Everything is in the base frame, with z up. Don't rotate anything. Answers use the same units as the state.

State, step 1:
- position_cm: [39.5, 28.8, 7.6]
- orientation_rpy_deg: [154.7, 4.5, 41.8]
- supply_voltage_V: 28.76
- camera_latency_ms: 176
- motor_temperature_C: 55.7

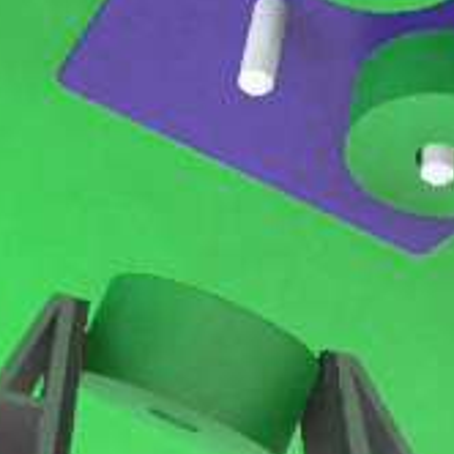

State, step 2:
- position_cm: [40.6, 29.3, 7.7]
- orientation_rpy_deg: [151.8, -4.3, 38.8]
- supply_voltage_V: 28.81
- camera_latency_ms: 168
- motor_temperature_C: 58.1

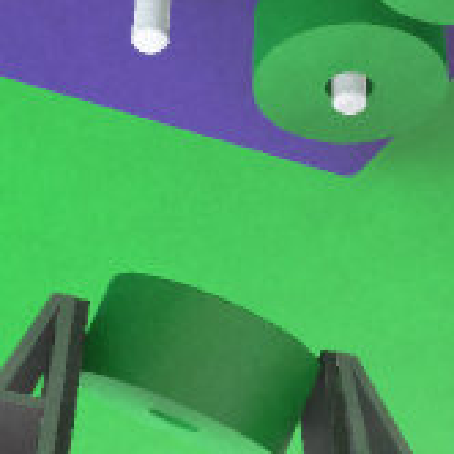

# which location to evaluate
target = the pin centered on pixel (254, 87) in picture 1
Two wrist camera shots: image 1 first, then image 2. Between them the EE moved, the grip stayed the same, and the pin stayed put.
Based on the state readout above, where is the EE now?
[40.6, 29.3, 7.7]
